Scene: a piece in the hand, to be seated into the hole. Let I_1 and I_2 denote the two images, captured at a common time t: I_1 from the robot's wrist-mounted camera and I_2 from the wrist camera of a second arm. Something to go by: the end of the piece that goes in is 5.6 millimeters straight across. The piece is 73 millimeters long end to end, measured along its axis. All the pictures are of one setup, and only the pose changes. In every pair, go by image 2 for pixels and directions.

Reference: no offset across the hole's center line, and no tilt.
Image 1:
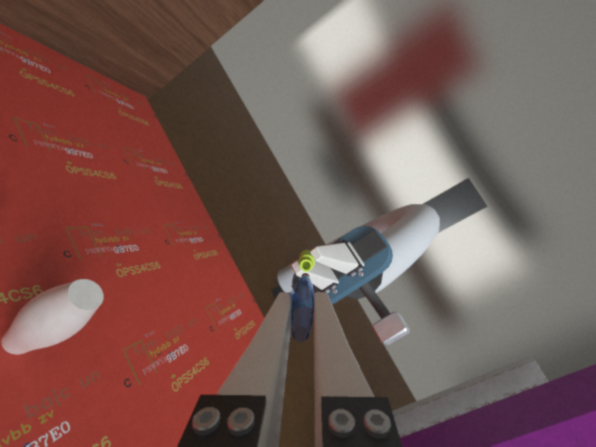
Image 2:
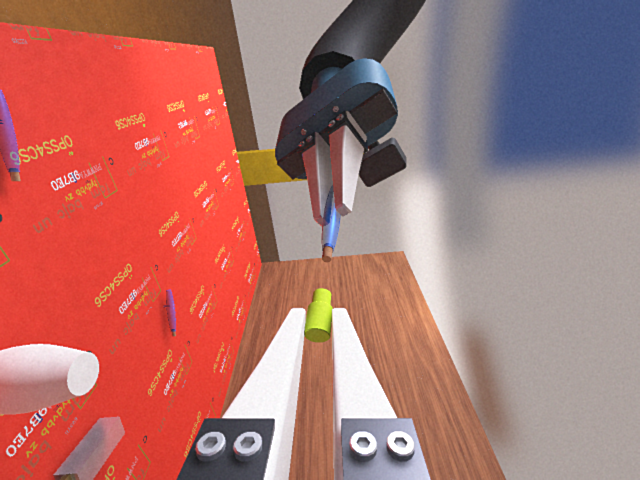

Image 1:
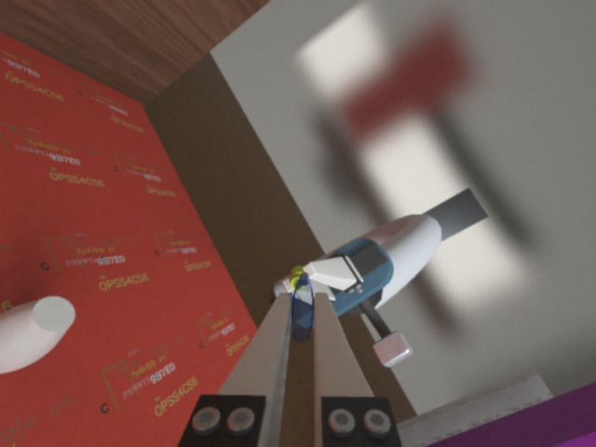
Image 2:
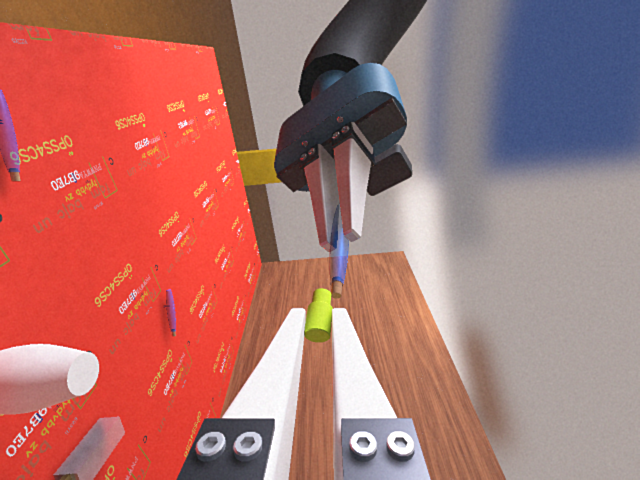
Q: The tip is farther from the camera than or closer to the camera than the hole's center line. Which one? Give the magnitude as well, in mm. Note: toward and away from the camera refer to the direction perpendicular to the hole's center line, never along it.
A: 1.7 mm farther

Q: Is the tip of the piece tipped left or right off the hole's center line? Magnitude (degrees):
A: 1° right

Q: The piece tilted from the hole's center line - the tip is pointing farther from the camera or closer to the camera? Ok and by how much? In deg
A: 2° farther

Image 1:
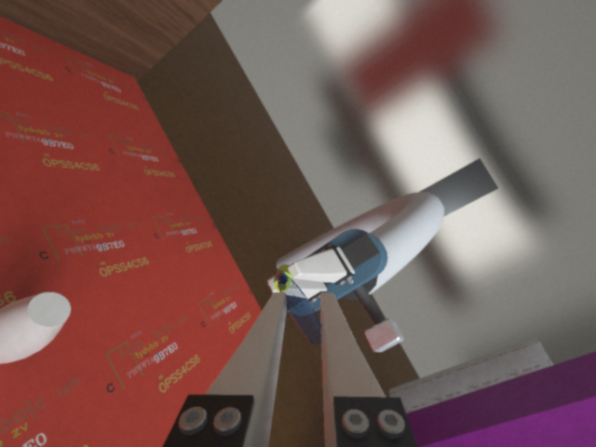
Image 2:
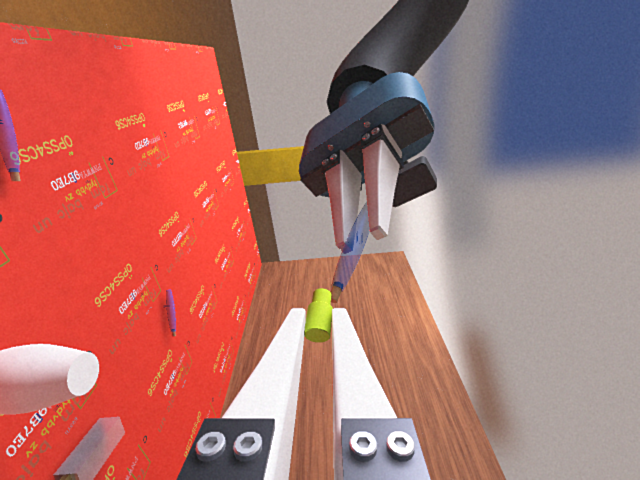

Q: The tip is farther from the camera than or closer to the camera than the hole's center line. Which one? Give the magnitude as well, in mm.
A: 7.5 mm farther

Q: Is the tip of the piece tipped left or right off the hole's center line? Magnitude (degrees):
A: 15° left

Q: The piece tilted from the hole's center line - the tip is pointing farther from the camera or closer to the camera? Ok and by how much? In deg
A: 13° farther
